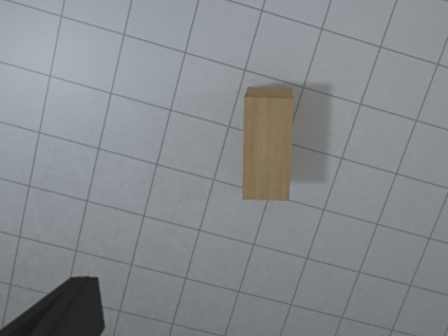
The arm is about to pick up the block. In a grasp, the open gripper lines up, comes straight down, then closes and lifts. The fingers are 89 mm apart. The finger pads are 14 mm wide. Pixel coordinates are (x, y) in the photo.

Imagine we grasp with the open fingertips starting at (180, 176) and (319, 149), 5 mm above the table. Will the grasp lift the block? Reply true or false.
true
